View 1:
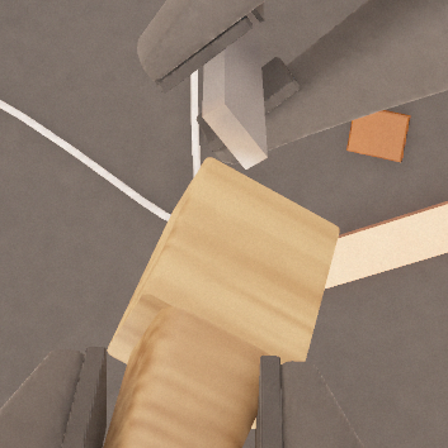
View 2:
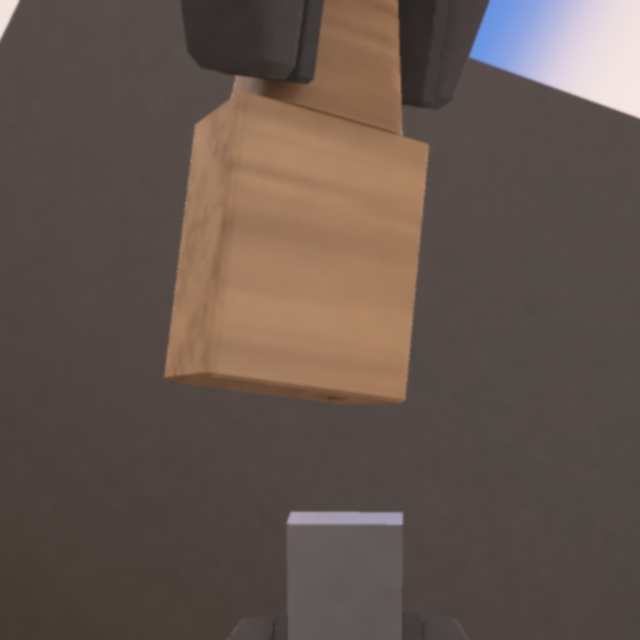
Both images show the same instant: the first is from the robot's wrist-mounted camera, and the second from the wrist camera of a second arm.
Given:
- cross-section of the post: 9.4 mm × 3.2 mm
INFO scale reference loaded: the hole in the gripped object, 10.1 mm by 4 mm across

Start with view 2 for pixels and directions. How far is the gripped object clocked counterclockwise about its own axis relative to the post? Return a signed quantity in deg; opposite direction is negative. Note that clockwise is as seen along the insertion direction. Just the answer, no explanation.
+30
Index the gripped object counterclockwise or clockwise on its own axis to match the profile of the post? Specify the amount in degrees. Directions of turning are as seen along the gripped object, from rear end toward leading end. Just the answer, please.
Clockwise, 30°
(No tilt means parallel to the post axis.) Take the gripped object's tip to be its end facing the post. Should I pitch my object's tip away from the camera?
Yes.
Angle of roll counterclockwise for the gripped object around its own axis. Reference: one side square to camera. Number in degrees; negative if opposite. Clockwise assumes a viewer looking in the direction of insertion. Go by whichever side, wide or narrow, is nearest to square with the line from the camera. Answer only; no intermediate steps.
+24
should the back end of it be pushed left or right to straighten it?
left
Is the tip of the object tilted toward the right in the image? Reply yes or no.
no
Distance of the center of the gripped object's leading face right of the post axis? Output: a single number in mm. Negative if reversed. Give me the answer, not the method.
-5.0
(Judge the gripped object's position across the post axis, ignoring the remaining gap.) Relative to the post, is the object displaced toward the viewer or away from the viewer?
Away from the viewer
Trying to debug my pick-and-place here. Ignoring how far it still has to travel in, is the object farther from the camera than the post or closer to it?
Farther
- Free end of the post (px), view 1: (235, 137)
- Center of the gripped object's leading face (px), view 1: (254, 220)
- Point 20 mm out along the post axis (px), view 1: (237, 241)
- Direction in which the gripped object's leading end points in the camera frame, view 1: [0.25, -0.56, 0.79]
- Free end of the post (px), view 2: (345, 518)
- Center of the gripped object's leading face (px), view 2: (284, 392)
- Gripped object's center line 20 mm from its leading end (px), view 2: (309, 155)
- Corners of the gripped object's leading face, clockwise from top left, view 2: (161, 380), (207, 375), (408, 403), (345, 405)
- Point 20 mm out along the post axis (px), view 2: (344, 274)
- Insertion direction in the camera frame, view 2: [0.00, 0.99, 0.14]
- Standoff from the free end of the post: 10.3 mm
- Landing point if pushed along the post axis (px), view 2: (285, 514)
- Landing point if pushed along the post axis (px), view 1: (252, 168)
